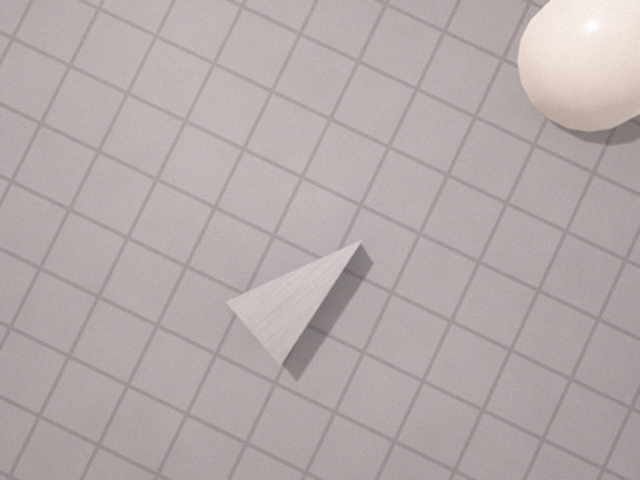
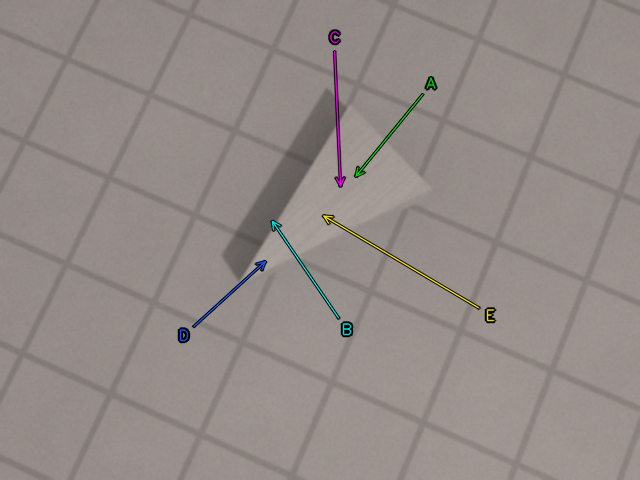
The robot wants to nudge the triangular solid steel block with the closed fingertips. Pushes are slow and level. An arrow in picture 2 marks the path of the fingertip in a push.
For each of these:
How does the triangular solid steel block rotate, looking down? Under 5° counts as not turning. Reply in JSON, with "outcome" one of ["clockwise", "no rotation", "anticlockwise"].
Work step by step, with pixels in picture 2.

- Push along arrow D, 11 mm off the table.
Center of mass: (339, 196)
Path: (193, 326) to (265, 261)
The line of the push goes through the center of mass.
That leaves almost no lever to turn it.
Answer: {"outcome": "no rotation"}
